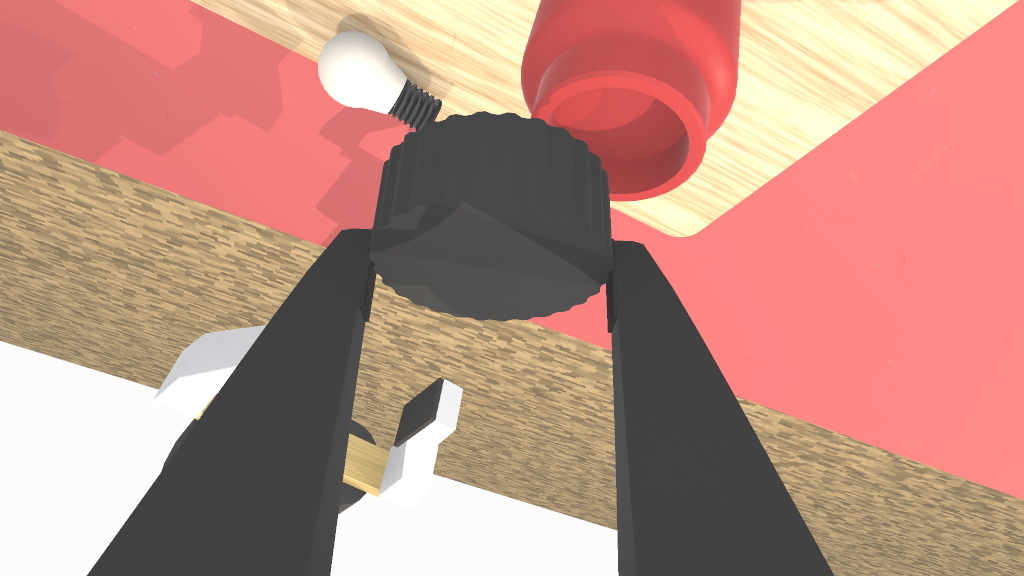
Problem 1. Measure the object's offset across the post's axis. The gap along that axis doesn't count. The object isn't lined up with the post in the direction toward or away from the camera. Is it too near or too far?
Too near
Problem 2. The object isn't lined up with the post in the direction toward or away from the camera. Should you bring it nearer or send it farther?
Farther
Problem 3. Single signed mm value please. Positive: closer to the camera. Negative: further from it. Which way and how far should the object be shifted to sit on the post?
-2
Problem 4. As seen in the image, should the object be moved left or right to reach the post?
Right
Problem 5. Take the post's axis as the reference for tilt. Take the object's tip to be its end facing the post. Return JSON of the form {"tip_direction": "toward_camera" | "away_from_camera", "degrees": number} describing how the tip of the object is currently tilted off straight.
{"tip_direction": "toward_camera", "degrees": 2}
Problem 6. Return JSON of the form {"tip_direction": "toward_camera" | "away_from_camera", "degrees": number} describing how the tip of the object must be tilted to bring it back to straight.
{"tip_direction": "away_from_camera", "degrees": 2}
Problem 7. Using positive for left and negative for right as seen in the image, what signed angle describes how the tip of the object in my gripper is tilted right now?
11°
